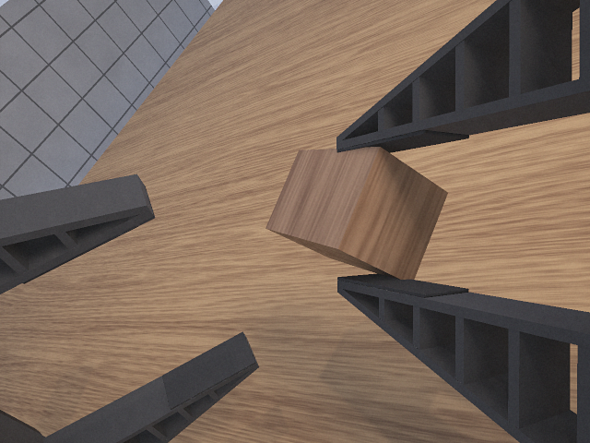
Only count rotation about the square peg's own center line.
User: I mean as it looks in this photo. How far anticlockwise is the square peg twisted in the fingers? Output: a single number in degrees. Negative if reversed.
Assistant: -23
